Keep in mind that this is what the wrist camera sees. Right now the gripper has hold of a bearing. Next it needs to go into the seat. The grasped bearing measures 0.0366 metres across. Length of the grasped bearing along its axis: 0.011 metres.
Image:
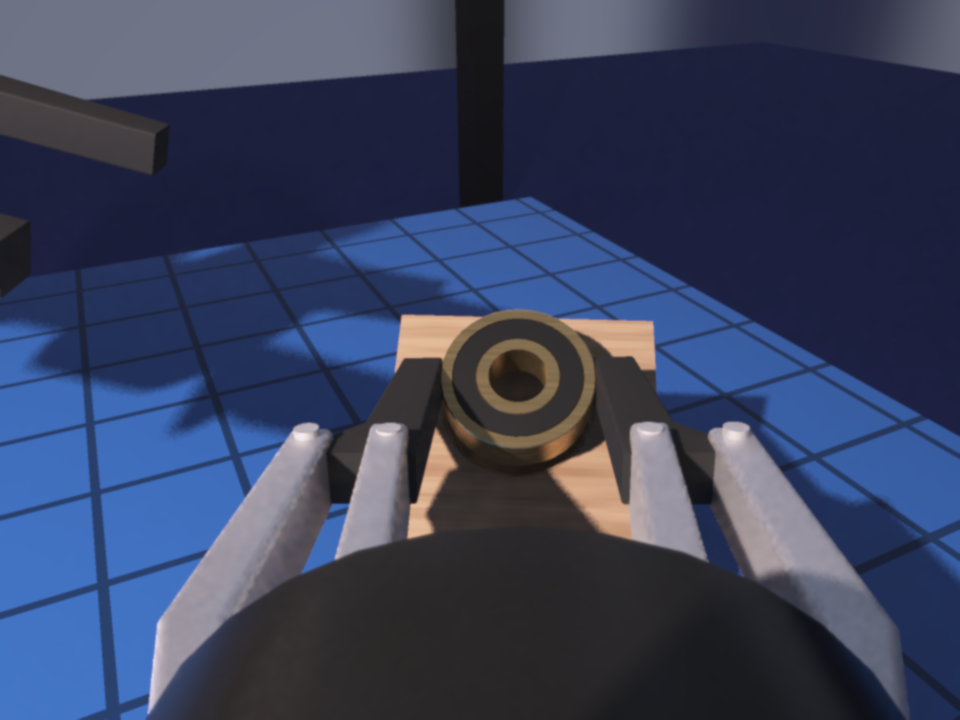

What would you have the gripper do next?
It's lined up and straight, so push it straight in.
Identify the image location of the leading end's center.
(518, 395)
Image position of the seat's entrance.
(518, 403)
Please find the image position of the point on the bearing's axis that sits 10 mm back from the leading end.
(517, 377)
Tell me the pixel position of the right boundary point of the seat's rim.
(591, 403)
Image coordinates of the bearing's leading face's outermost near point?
(518, 465)
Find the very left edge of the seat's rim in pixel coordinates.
(445, 403)
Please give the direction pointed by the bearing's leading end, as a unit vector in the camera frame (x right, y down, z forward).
[0.05, 0.47, 0.88]
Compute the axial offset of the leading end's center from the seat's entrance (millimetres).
4.6 mm
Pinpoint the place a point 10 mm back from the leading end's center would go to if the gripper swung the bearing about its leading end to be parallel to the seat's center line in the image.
(517, 377)
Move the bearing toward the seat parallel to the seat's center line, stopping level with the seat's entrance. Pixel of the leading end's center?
(518, 403)
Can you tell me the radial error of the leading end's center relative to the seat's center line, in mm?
0.0 mm
